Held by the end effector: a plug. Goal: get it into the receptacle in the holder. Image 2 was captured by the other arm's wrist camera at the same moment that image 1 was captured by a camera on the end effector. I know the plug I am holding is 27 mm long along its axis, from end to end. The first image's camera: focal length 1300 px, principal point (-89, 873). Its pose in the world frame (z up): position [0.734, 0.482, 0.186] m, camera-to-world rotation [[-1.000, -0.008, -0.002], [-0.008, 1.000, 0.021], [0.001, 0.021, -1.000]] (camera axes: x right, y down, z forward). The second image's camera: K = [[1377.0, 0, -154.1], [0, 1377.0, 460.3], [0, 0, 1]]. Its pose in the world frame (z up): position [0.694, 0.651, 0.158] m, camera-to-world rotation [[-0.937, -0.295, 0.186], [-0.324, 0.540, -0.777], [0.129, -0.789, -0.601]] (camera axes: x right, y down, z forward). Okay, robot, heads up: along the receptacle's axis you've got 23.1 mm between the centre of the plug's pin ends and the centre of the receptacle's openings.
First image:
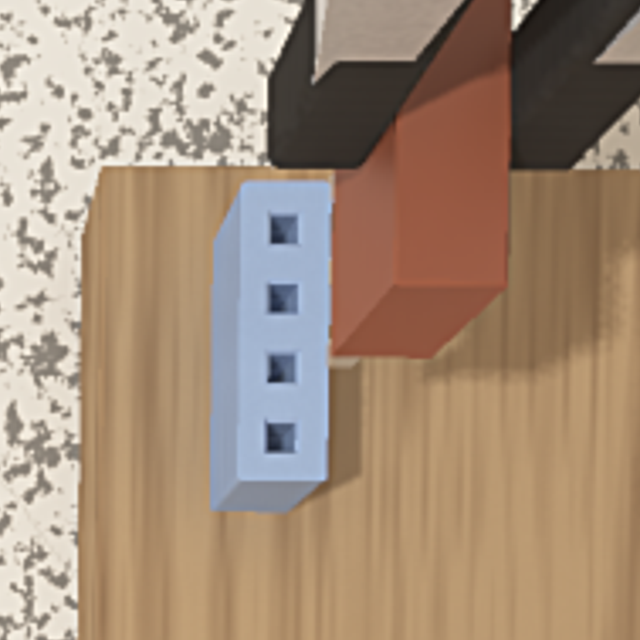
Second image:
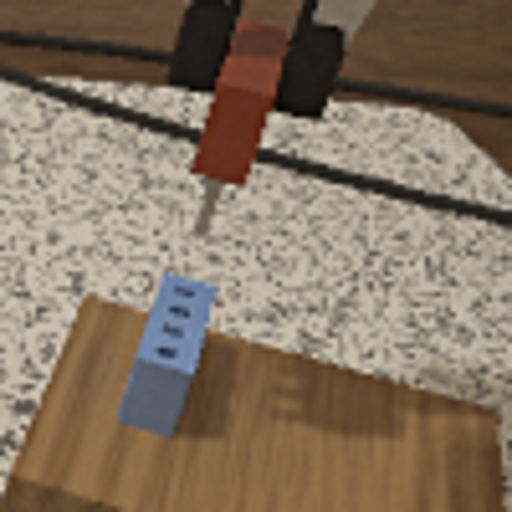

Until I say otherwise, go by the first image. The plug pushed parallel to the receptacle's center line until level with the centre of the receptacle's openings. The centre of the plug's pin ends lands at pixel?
(275, 326)
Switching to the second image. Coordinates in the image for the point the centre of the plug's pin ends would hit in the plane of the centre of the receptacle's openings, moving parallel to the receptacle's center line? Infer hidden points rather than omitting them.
(173, 316)
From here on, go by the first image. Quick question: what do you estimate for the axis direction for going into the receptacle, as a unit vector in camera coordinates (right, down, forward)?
[0.00, -0.02, 1.00]
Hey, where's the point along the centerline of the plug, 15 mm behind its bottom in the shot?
(398, 150)
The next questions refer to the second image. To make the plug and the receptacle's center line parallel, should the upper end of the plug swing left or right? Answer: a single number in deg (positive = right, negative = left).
0
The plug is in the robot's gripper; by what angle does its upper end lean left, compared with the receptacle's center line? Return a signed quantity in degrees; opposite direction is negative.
0
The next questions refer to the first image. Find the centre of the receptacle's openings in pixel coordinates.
(284, 331)
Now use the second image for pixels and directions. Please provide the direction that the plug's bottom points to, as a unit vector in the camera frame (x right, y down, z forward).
[-0.13, 0.79, 0.60]
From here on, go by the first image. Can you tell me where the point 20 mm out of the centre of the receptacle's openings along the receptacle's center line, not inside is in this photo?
(341, 252)
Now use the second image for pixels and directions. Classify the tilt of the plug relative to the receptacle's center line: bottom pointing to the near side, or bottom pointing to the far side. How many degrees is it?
0°
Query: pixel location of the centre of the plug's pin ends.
(209, 203)
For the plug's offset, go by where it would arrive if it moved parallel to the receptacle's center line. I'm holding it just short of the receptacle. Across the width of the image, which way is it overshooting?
To the left.
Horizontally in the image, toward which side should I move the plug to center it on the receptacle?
The right.
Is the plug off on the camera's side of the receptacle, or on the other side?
the other side
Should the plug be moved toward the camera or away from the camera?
toward the camera
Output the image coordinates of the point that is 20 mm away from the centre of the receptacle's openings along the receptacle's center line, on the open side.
(209, 222)
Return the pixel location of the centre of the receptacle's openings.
(178, 319)
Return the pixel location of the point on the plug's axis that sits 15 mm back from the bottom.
(235, 122)
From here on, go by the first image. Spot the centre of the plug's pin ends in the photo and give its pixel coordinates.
(341, 232)
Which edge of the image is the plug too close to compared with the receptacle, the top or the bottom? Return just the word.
top
